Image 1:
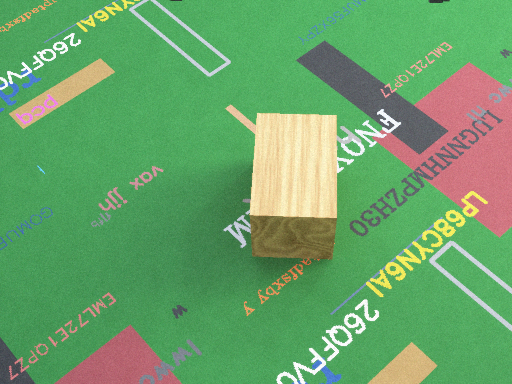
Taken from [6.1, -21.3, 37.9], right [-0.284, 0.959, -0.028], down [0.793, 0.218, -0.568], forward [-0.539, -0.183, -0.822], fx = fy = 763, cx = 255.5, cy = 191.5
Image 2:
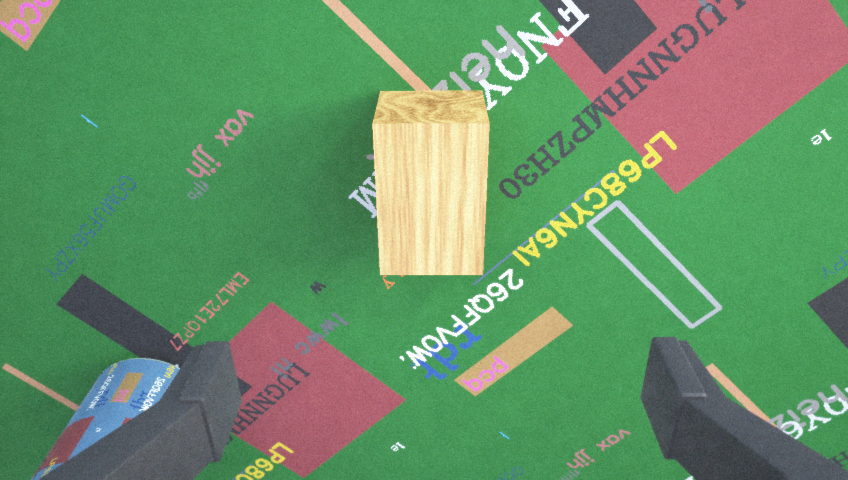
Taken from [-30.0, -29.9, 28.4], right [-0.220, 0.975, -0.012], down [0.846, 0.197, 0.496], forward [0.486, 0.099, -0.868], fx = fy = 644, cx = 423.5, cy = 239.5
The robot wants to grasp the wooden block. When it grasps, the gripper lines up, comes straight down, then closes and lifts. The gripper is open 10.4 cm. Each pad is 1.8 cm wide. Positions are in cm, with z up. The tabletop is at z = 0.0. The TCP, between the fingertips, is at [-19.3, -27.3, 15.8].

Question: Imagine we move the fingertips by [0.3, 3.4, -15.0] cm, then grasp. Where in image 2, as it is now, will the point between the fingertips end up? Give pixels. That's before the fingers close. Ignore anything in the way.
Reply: [507, 171]

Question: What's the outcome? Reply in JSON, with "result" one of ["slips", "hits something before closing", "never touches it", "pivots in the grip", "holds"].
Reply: {"result": "hits something before closing"}

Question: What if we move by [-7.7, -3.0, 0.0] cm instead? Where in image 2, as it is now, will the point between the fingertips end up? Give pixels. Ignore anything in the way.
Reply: [380, 43]

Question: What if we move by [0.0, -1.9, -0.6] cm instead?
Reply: [369, 342]

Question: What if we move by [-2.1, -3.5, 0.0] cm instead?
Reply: [312, 275]

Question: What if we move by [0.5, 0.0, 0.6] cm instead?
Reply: [434, 403]

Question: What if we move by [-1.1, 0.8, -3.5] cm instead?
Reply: [474, 266]

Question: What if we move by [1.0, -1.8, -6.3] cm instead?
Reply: [379, 260]

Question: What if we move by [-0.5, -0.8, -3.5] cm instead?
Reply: [415, 274]
